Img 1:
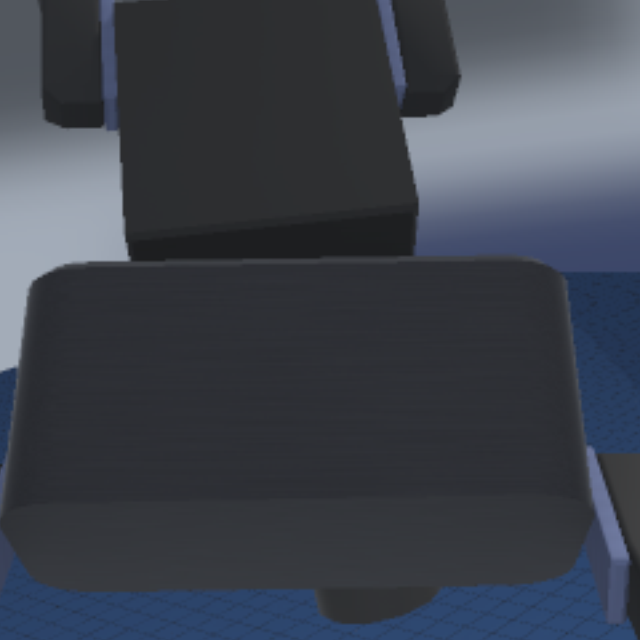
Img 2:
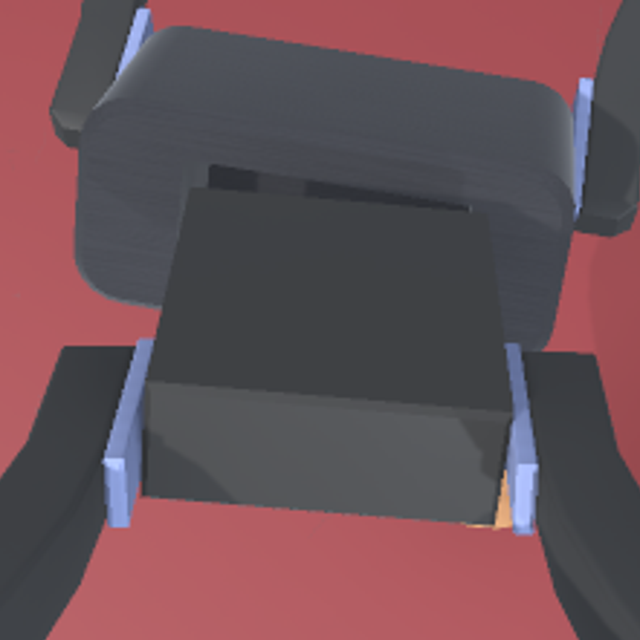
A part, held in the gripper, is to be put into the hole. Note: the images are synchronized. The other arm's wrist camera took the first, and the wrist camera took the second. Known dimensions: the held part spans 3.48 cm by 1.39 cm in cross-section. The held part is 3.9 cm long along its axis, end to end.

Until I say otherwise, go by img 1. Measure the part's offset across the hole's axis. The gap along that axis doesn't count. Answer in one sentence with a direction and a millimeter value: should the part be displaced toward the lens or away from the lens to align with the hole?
It should be displaced 2.0 mm away from the lens.

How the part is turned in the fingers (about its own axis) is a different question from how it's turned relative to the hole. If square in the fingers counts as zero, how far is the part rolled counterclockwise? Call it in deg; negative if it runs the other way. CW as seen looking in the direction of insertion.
-5

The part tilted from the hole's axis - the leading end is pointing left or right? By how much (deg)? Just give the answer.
Right, 7°

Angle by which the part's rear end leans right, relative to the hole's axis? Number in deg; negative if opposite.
-7

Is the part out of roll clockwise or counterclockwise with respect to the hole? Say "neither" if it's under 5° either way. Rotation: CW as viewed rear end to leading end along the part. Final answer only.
neither

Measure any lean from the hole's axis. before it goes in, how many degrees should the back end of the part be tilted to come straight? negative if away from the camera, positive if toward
+3°

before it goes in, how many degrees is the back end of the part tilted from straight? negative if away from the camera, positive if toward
-3°
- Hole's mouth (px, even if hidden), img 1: (295, 309)
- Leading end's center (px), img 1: (275, 255)
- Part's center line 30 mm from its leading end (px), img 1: (251, 70)
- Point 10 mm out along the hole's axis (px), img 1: (295, 238)
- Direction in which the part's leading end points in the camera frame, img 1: [0.13, 0.79, -0.59]
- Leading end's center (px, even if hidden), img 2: (334, 247)
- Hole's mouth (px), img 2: (320, 236)
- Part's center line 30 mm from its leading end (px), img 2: (326, 403)
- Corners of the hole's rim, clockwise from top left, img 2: (183, 159), (472, 207), (454, 312), (174, 264)
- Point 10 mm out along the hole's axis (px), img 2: (307, 275)
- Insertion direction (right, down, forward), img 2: [0.13, -0.36, 0.92]
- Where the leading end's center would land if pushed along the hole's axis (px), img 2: (341, 224)
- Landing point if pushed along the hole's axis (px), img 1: (274, 301)

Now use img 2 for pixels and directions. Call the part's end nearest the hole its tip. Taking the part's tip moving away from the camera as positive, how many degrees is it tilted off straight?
-2°

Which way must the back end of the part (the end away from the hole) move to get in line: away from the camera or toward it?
Toward it
